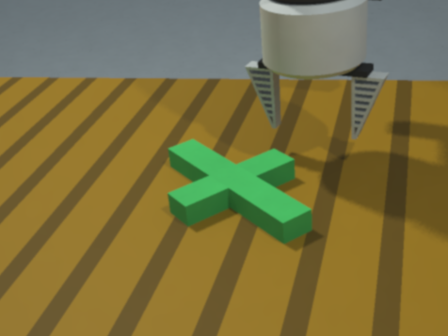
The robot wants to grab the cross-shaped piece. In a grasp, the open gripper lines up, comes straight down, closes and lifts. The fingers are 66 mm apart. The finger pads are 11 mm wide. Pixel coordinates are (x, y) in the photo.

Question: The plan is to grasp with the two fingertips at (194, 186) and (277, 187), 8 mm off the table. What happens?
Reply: It's held firmly, and lifts cleanly.
